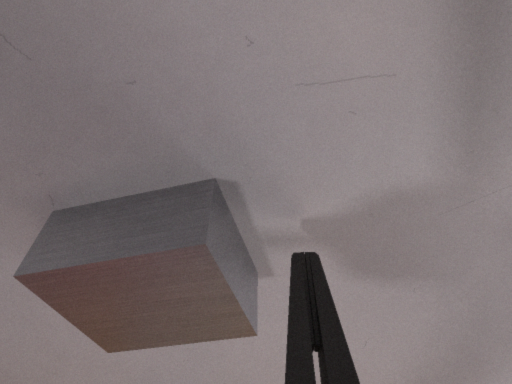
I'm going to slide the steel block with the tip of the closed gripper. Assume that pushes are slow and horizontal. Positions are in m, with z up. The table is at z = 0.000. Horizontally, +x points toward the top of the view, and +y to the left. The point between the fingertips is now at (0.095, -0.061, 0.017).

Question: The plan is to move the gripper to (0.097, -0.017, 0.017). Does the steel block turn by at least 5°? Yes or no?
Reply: Yes

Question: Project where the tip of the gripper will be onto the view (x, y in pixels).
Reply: (184, 251)

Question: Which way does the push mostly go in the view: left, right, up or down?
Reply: left
